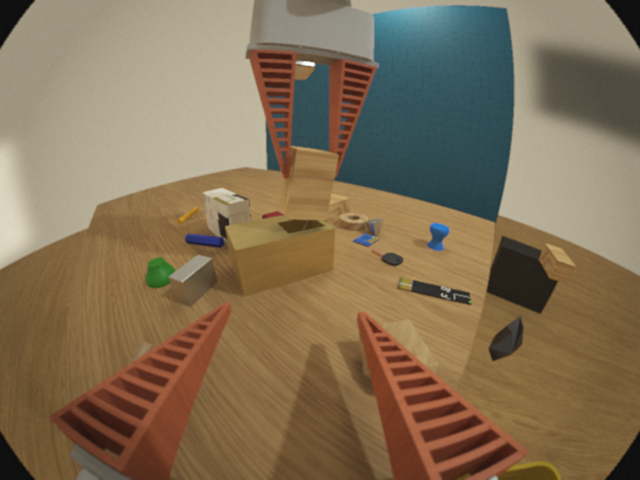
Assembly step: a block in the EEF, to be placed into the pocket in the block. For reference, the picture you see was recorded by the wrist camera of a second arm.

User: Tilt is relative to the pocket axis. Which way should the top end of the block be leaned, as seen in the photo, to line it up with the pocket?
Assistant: Left

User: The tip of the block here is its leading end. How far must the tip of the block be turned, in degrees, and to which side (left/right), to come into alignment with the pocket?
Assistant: 8.9 degrees, right

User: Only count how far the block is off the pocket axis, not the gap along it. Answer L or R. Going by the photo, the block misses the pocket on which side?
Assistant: R

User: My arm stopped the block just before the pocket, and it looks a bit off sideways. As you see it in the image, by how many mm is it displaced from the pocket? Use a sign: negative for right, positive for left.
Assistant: -2 mm

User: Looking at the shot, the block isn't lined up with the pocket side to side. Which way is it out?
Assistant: Right

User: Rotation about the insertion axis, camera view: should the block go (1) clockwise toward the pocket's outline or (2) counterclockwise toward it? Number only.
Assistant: 2

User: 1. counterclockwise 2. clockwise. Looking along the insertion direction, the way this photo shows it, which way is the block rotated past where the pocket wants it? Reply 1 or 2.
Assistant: 2
